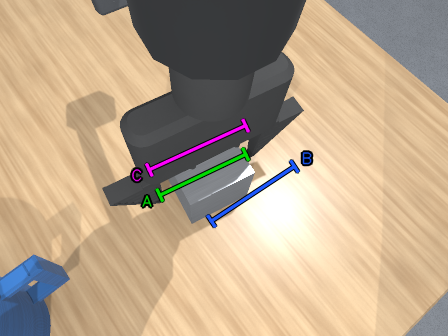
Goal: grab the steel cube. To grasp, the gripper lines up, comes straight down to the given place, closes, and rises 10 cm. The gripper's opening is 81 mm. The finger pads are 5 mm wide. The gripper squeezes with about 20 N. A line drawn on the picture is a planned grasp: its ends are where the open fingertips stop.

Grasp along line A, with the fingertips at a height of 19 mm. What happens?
It's held firmly, and lifts cleanly.
